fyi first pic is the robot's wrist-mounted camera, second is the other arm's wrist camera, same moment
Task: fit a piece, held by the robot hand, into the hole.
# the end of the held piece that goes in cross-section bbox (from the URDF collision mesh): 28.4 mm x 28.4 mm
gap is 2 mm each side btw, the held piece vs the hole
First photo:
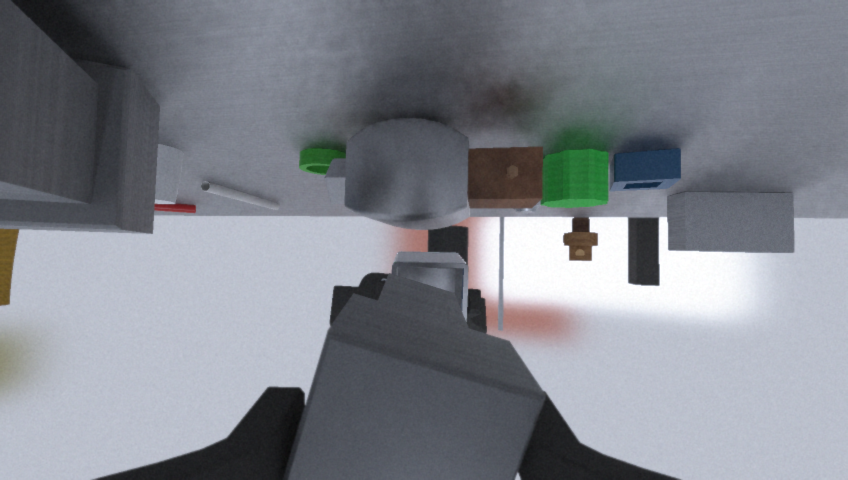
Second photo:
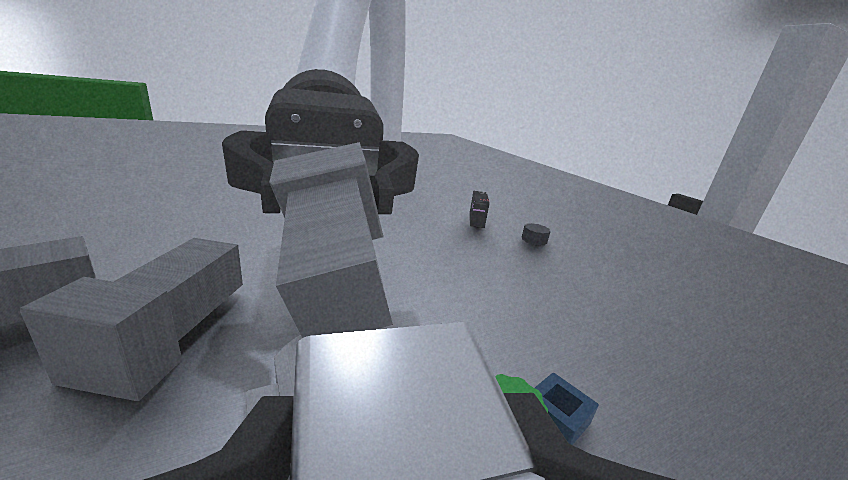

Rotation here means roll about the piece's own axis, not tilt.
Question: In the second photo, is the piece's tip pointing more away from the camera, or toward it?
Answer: toward

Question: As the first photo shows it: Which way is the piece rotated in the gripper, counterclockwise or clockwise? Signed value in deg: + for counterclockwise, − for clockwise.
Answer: -16

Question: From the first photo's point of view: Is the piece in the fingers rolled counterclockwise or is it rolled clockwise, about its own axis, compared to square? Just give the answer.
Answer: clockwise

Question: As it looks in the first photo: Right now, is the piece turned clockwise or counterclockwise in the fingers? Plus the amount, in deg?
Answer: clockwise, 16 deg
